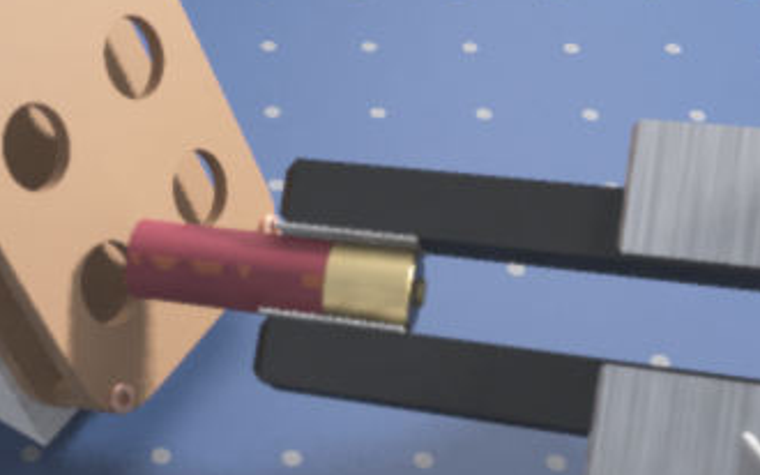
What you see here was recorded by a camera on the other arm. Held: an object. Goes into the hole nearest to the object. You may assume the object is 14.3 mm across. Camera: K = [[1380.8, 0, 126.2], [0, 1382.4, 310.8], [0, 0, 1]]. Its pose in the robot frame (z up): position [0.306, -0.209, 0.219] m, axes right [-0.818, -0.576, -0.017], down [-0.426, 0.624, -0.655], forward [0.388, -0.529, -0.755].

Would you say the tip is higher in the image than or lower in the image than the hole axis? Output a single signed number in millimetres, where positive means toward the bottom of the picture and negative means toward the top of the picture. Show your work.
Tip at (138, 258), hole at (112, 282)
Gap along the axis ≈ 6.1 mm
Pushed straight in, it lands at (114, 258)
Its miss has a component of 24.6 px toward the top of the picture
Scale that way ≈ 5.48 px/mm
Offset = 24.6 / 5.48 = 4.5 mm
=> -4.5
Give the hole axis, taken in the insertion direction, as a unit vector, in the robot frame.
[0.86, 0.00, -0.51]
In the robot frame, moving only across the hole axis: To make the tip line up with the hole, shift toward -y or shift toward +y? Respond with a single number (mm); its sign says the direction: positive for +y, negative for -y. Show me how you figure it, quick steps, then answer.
Move toward the bottom of the picture ≈ 4.5 mm, along [-0.41, 0.61, -0.68]
Move away from the viewer ≈ -0.7 mm, along [-0.32, -0.79, -0.53]
y: 4.5 × 0.61 + -0.7 × -0.79 = 3.3 mm
=> 3.3
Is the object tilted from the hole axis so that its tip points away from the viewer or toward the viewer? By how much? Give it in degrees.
toward, 25°
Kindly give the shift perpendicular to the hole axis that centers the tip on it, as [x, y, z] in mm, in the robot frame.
[-1.6, 3.3, -2.7]
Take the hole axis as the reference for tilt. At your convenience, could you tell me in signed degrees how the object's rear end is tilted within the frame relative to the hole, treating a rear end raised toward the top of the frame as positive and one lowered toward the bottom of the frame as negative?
-6°
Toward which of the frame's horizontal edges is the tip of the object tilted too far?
Toward the top edge
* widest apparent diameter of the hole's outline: 85 px
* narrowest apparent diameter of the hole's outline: 62 px
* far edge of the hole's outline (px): (142, 282)
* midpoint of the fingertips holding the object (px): (275, 274)
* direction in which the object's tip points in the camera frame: [-0.93, -0.13, 0.35]
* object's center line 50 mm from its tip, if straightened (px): (365, 258)
